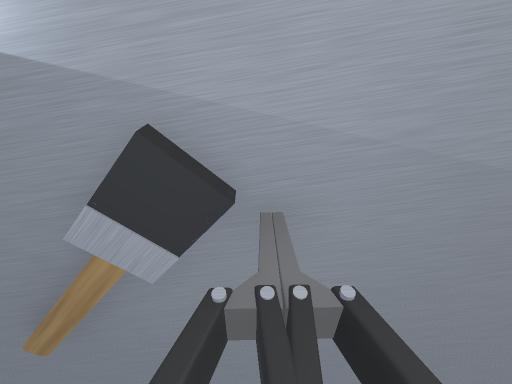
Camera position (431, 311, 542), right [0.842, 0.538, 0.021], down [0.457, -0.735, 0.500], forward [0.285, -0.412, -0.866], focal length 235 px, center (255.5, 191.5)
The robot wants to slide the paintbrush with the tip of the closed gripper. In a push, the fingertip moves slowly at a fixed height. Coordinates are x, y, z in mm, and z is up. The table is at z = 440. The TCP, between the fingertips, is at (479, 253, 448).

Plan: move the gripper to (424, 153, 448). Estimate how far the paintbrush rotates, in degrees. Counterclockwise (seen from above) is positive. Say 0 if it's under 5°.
0
